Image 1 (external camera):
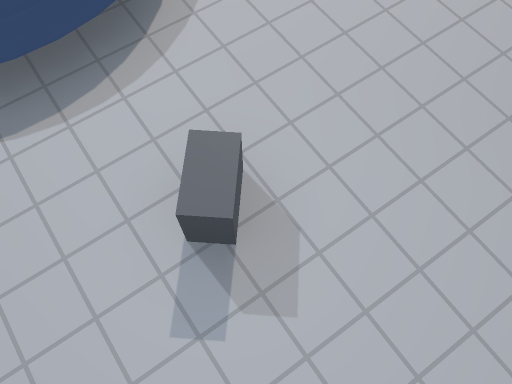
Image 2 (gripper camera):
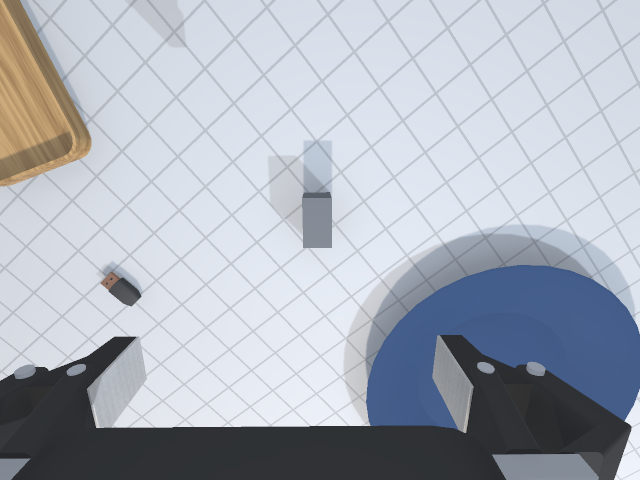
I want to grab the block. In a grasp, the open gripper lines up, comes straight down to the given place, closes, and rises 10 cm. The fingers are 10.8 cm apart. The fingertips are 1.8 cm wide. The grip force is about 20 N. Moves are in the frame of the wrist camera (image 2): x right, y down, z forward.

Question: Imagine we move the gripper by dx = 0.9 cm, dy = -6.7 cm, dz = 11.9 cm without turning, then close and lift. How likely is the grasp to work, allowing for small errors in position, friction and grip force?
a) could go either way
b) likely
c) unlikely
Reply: b

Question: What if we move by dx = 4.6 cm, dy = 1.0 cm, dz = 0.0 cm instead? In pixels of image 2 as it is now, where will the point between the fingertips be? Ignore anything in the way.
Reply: (414, 385)

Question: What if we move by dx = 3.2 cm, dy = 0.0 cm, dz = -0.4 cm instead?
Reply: (376, 361)

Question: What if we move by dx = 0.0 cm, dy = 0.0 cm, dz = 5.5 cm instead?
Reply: (299, 320)
